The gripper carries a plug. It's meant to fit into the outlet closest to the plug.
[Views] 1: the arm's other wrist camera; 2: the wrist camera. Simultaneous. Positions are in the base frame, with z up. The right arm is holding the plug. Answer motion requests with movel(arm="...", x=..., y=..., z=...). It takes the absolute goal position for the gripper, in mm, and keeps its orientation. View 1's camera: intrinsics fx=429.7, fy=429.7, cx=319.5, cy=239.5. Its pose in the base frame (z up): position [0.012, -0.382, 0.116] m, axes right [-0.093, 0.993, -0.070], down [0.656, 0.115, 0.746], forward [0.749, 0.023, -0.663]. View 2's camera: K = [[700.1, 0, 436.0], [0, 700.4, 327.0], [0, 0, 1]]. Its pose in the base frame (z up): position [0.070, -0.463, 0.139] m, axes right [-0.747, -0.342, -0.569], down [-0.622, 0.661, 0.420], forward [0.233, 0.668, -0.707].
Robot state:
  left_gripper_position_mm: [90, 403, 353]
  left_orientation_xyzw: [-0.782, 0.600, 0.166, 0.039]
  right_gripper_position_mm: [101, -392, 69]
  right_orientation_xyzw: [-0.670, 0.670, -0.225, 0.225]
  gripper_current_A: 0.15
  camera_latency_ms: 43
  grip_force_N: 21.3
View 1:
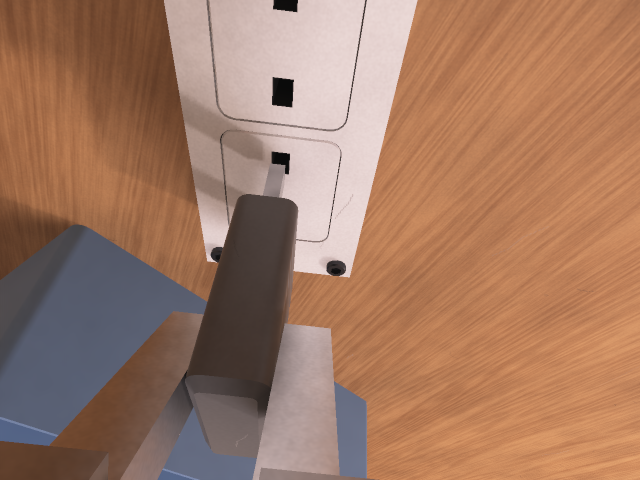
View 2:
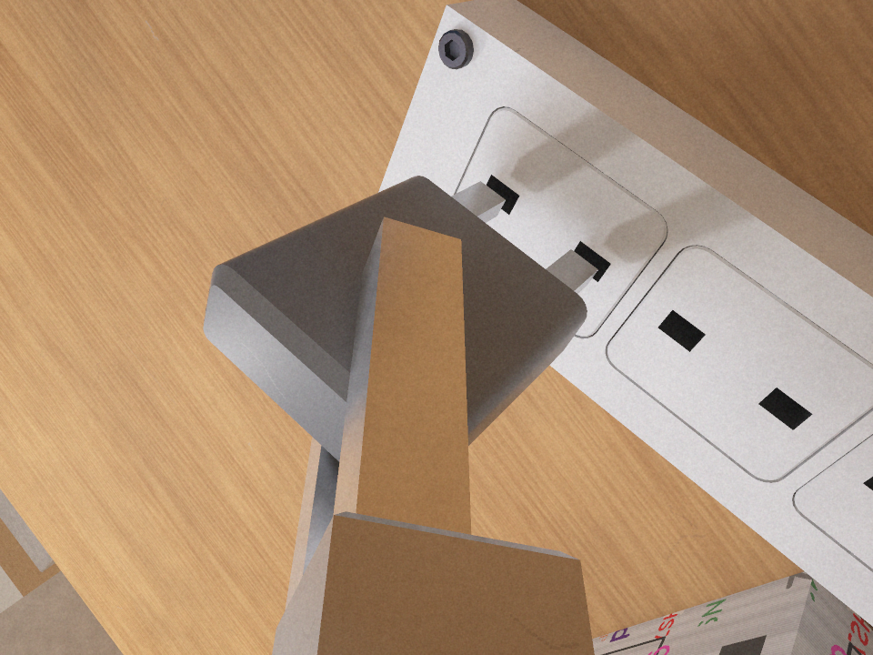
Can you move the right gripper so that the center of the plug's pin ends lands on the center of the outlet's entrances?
movel(arm="right", x=101, y=-392, z=65)

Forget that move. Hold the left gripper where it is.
movel(arm="left", x=90, y=403, z=353)
